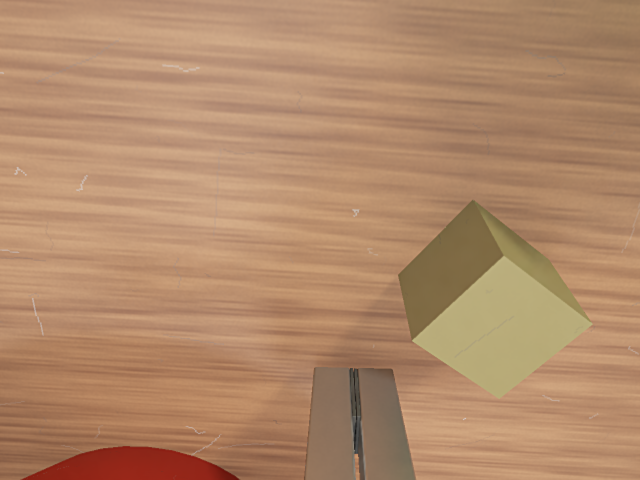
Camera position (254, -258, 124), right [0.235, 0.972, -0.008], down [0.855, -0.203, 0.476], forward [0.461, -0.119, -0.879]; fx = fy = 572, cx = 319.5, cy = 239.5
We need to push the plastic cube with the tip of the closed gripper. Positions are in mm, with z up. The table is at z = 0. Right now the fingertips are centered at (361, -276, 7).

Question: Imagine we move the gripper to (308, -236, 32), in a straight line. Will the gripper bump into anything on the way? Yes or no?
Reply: Yes
